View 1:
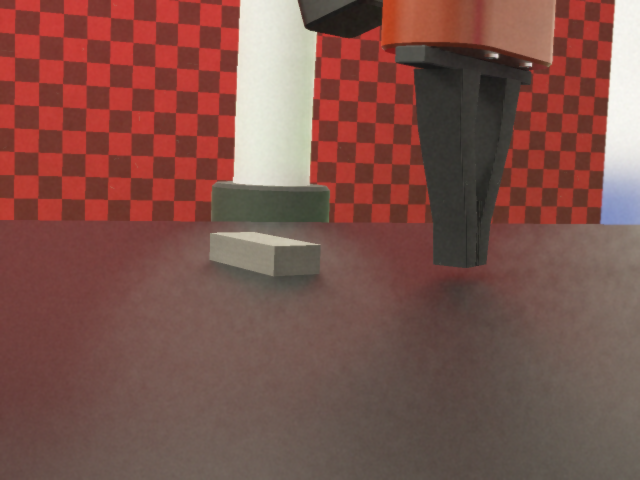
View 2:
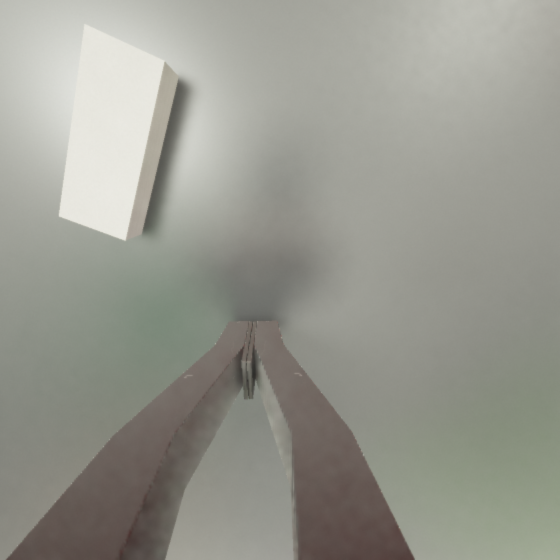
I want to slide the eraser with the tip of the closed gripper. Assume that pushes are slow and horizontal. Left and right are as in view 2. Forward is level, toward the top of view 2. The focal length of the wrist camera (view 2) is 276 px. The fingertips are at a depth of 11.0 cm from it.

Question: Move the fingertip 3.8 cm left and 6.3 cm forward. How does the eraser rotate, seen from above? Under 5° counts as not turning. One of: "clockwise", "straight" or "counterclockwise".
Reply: clockwise

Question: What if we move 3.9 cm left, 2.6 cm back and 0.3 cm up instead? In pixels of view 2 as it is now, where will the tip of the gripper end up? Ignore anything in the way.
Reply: (162, 395)

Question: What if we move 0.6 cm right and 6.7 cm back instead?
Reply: (269, 459)

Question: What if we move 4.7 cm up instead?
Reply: (238, 441)
